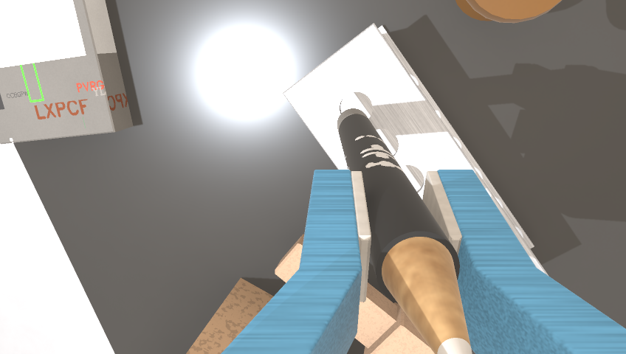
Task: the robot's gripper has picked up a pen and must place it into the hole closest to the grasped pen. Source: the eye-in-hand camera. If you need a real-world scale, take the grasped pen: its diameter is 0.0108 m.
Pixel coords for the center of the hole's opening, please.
(355, 108)
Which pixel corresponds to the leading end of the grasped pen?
(352, 123)
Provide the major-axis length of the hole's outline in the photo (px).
33 px
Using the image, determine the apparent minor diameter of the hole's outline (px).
33 px
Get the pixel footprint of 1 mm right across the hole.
2.9
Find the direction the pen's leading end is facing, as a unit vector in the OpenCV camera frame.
[0.00, -0.28, 0.96]
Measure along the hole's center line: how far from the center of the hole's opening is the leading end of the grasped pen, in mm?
Can't tell exactly from nearly end-on: about 0 to 11 mm. A look from the side would help.
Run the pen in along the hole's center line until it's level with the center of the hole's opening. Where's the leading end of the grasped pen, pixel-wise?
(353, 123)
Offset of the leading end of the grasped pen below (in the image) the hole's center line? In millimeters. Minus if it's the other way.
5.1
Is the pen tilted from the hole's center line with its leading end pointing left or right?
Left
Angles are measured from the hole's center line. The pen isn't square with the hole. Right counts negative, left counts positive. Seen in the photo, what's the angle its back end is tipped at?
-11.3°
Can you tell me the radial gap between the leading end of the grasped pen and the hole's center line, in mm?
5.2 mm
